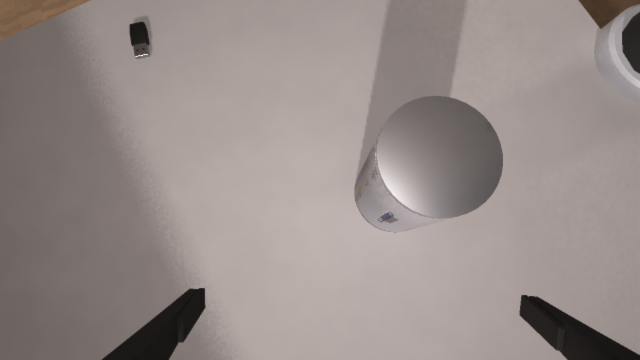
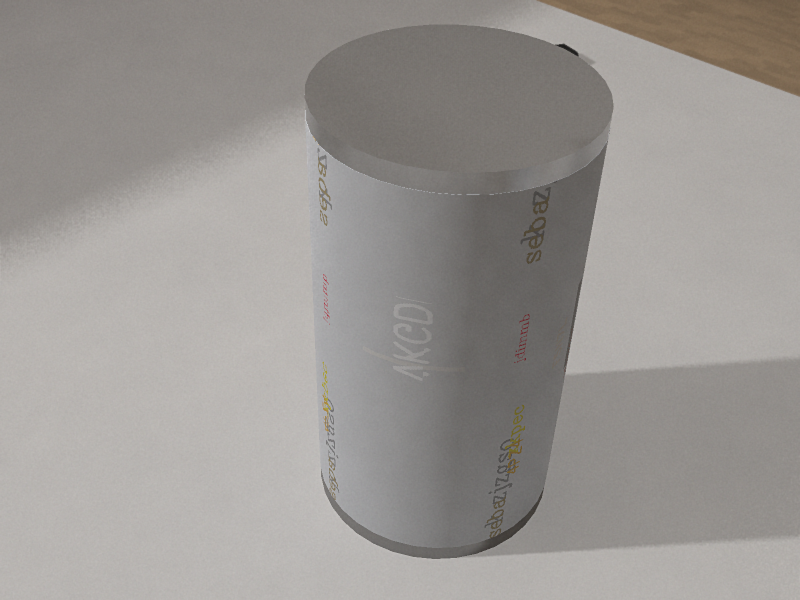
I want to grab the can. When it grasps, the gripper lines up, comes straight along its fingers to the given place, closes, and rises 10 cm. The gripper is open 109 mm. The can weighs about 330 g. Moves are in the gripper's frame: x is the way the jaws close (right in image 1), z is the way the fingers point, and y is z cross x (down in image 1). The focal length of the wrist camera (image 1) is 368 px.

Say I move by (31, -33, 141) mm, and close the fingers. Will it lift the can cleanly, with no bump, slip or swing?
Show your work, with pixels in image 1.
Open fingertips: (309, 162) and (462, 166)
Their height above the table: 53 mm
Way in: clear.
The fingers overlap it by 75 mm from their tips.
Width at the pads: 64 mm
Once gripped, the pads press on it about 5° from head-on.
Weight: about 330 g
Center of mass: (410, 178)
The pads can hold that.
Answer: Yes.
